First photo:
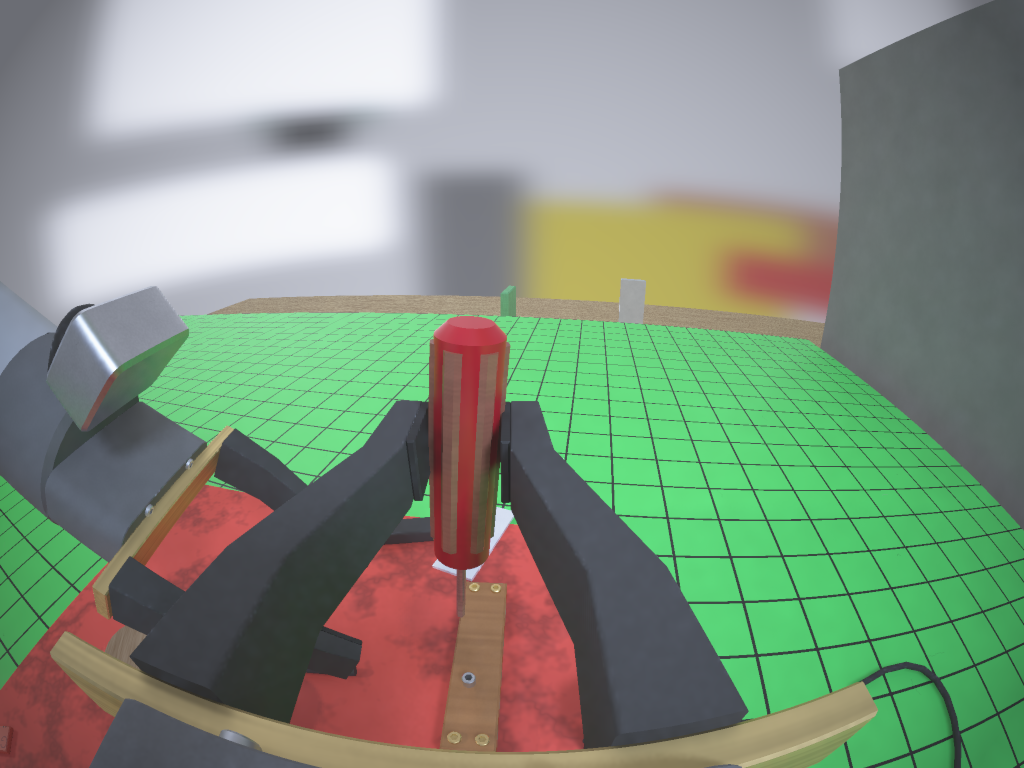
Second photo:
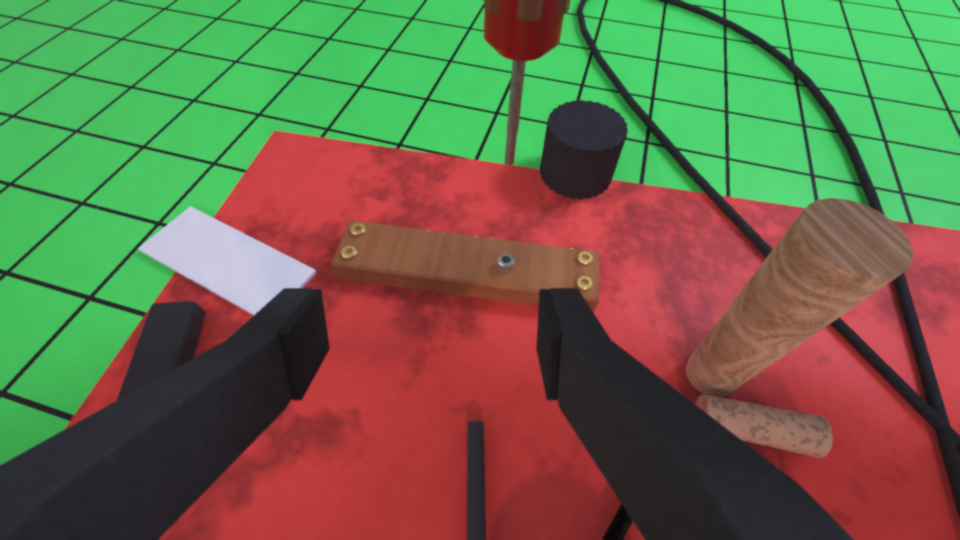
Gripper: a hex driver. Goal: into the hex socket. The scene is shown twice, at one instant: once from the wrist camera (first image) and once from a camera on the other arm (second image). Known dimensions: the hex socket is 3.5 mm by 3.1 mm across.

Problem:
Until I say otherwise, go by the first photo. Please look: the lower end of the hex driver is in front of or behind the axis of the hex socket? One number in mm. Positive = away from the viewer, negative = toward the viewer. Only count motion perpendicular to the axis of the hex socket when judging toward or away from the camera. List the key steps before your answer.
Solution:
The first photo: tip at (460, 614), hex socket at (468, 677)
The second photo: tip at (509, 162), hex socket at (506, 259)
Let g be the gap along the axis, d the offset away from the first photo's camera, and s the offset to the right in the first photo
s ≈ 0.4 mm
In the first photo it looks 23.5 mm out along the axis: 0.49 g + 0.87 d = 23.5
In the second photo it looks 26.8 mm out along the axis: 0.6 g - 0.15 d + 0.78 s = 26.8
Solving: g = 44.6 mm, d = 1.9 mm
So: 1.9

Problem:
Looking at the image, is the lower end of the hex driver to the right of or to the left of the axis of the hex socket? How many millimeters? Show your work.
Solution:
Tip at (460, 614), hex socket at (468, 677)
Gap along the axis ≈ 44.5 mm
Pushed straight in, it lands at (468, 673)
Its miss has a component of 1.0 px to the right
Scale that way ≈ 2.34 px/mm
Offset = 1.0 / 2.34 = 0.4 mm
So: Right, 0.4 mm

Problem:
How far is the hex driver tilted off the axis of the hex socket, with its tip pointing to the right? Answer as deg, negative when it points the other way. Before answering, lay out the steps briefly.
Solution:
Tip at (460, 614)
50 mm back along its center line: (462, 511)
If it were straight, that would be at (448, 509)
The difference has a component of 14.2 px to the right
At about 3.46 px/mm, that's 14.2 / 3.46 = 4.1 mm
Its top leans asin(4.1 / 50) = 5° that way, so its tip points to the left
So: -5

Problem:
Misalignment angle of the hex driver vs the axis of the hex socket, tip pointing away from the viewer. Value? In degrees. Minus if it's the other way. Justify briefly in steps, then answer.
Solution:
If it were straight, the hex driver would be seen about 38° from end-on
It's seen about 37° from end-on
Its top leans 38 - 37 = 1° toward the viewer, so its tip points away from the viewer
So: 1

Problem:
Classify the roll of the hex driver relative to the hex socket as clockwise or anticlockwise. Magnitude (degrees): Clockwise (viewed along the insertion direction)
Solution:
Hard to tell from this view: somewhere between 10° clockwise and 22° anticlockwise. I'd look again from closer, or from another side.

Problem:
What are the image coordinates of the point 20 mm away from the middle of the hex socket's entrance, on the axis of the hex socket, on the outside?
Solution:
(464, 654)

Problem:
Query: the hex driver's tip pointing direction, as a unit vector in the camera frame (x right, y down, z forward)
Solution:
[-0.08, 0.92, 0.39]

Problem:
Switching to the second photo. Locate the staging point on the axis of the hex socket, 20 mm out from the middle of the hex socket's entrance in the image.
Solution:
(510, 221)

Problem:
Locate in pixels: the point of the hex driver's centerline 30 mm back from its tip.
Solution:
(519, 54)

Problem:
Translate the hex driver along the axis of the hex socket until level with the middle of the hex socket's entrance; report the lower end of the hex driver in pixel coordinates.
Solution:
(500, 258)

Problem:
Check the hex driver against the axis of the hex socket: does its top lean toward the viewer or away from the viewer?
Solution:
Away

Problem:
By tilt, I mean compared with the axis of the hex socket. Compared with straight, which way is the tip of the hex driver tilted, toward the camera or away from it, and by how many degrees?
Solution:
Toward the camera, 5°
